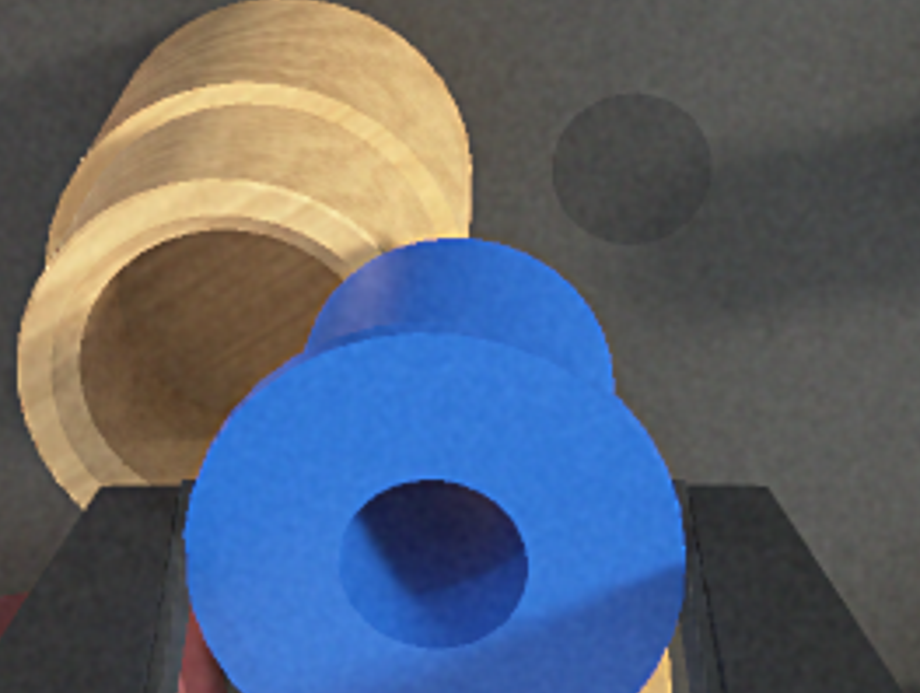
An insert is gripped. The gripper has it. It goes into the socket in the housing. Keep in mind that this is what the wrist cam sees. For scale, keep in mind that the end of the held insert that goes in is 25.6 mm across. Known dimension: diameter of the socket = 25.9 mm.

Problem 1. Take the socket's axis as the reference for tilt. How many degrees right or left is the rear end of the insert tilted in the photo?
2° left.

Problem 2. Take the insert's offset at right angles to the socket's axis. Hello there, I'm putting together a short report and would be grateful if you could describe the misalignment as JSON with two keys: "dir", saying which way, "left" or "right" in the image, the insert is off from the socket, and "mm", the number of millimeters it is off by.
{"dir": "right", "mm": 18.9}

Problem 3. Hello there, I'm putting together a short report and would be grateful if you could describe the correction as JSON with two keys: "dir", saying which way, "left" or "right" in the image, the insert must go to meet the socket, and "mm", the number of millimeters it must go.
{"dir": "left", "mm": 18.9}

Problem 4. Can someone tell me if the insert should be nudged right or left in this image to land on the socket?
It should be nudged left.

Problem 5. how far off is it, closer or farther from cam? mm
closer, 4.8 mm

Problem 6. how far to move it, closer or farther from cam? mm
farther, 4.8 mm

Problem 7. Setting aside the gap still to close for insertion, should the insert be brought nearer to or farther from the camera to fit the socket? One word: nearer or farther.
farther
